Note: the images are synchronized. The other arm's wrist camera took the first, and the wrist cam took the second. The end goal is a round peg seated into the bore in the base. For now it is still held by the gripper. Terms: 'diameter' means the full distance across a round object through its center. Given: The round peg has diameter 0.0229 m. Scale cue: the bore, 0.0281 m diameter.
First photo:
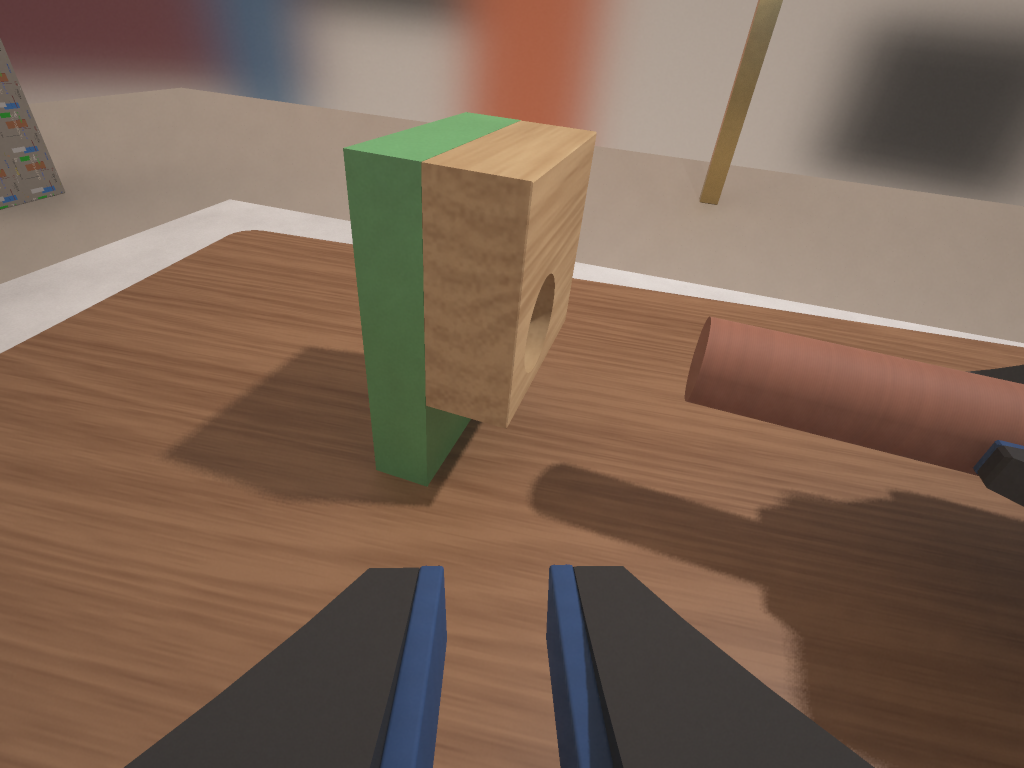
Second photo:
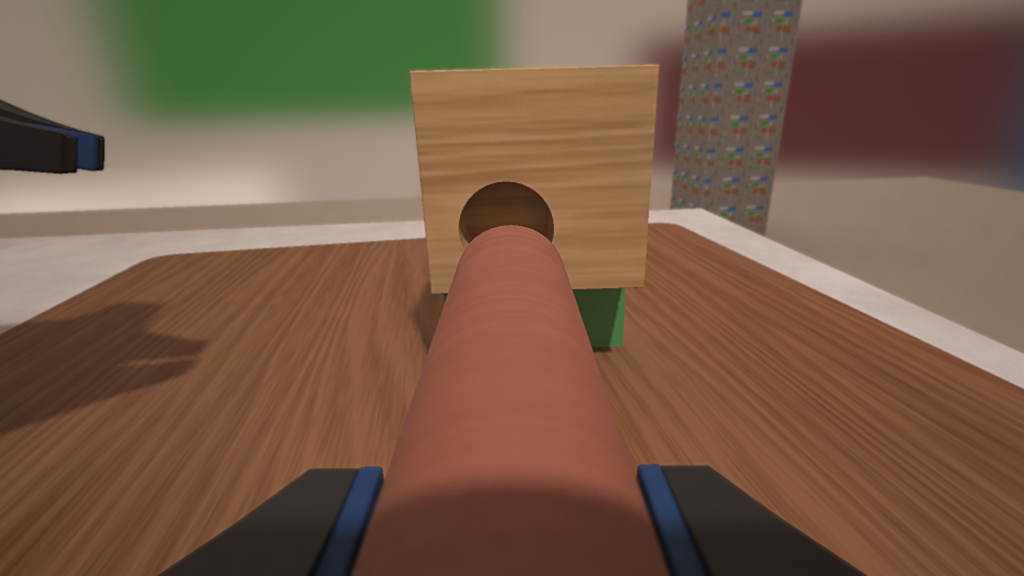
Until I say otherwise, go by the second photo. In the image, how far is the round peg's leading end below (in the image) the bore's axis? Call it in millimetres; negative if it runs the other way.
0.1

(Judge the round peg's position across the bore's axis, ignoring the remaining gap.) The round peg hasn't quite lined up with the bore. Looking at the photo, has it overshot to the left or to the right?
It has overshot to the right.

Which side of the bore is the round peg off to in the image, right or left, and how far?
Right, 1.3 mm
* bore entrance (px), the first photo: (540, 324)
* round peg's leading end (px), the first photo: (697, 359)
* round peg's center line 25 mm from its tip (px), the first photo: (799, 383)
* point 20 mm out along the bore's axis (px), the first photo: (611, 341)
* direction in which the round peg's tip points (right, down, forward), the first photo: [-0.94, -0.25, 0.22]
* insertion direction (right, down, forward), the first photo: [-0.94, -0.25, 0.22]
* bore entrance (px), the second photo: (506, 229)
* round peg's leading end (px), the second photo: (510, 278)
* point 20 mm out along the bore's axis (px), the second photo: (505, 248)
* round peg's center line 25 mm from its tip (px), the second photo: (510, 329)
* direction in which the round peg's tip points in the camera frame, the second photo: [-0.02, -0.35, 0.94]
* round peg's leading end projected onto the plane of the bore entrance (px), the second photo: (510, 230)
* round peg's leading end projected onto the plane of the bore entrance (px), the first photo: (541, 322)

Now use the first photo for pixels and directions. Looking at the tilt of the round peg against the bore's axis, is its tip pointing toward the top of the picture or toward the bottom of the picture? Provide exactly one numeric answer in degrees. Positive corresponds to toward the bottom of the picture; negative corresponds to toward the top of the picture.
0

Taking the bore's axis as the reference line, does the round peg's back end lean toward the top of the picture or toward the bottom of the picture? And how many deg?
0°
